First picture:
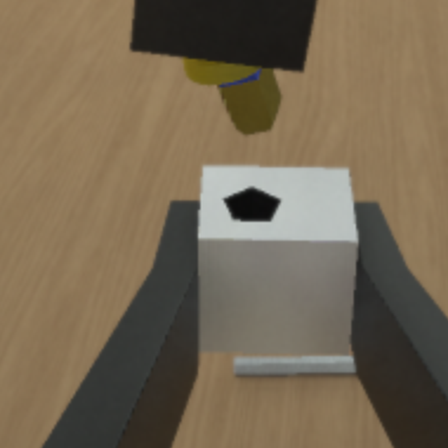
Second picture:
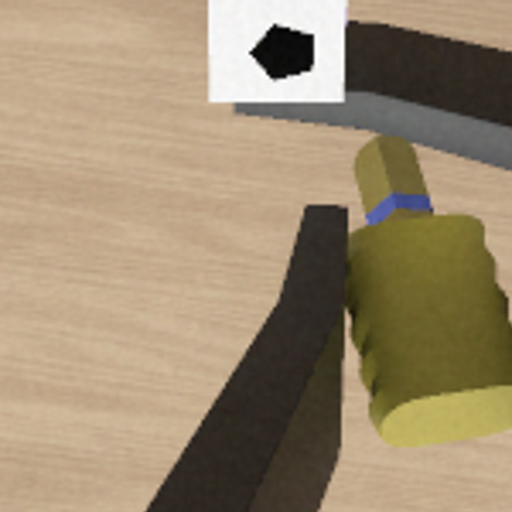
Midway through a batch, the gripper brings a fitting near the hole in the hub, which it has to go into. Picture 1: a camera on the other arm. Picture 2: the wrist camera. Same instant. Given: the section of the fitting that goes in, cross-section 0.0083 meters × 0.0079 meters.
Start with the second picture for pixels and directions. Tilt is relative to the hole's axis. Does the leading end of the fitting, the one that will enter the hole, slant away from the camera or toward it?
toward

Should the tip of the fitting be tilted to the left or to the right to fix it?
The tip should be tilted to the right.

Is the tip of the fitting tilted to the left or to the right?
The tip is tilted to the left.

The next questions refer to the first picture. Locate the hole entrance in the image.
[252, 205]

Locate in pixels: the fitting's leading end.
[257, 120]

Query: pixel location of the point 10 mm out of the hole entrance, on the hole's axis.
[253, 154]

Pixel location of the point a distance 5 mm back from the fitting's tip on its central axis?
[248, 94]

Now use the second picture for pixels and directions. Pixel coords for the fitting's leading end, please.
[381, 148]

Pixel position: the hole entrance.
[284, 52]

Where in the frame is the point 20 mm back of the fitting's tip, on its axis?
[417, 276]

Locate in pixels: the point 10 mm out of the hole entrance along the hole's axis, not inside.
[285, 91]

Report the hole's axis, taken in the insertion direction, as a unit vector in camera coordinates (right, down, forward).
[-0.05, -0.50, 0.87]

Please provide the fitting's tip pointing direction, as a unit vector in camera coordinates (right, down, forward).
[-0.20, -0.71, 0.68]

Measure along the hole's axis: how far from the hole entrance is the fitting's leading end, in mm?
24.3 mm

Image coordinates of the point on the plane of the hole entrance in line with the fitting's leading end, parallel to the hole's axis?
[370, 49]

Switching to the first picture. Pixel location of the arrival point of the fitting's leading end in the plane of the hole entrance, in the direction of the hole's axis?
[255, 254]
